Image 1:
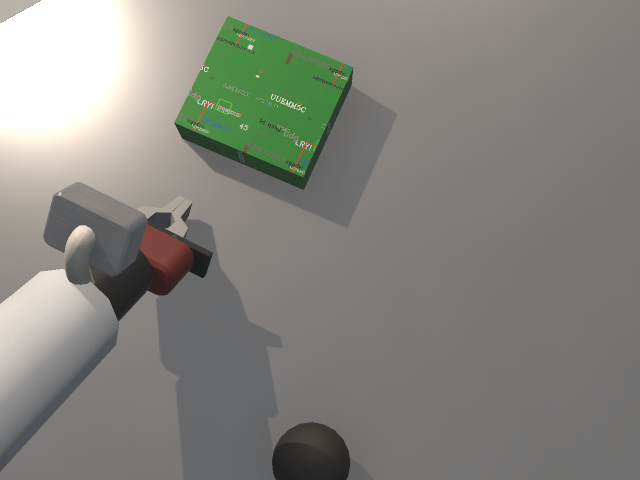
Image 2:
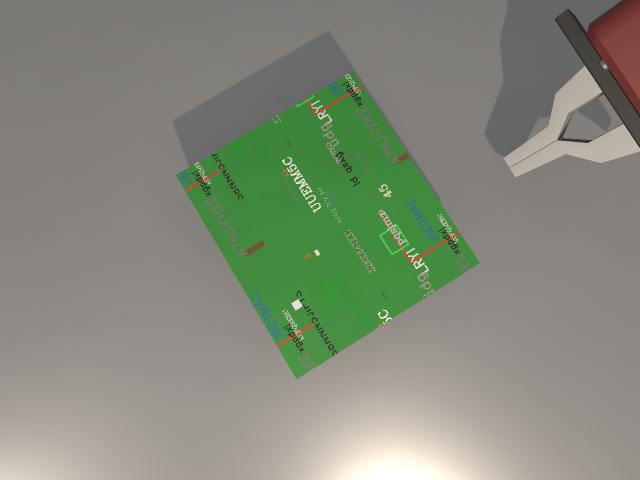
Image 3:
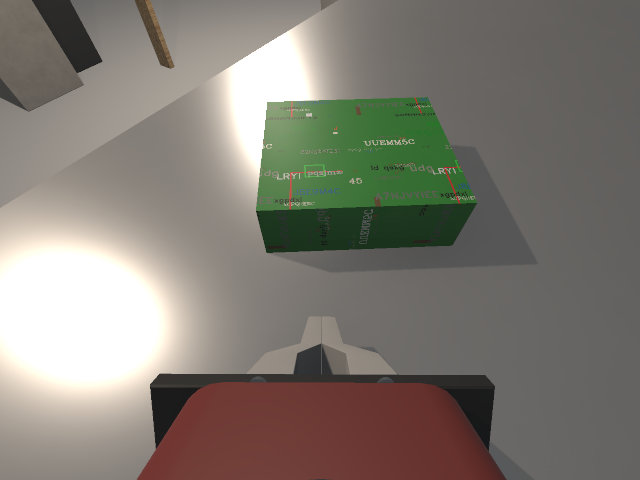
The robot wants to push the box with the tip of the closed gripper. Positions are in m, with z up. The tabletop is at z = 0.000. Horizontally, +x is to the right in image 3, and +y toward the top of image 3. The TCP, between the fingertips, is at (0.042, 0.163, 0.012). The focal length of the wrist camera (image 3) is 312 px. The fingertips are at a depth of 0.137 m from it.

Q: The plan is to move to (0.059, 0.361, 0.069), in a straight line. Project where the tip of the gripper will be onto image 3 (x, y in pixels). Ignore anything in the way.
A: (346, 11)

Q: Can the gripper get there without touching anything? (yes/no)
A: no
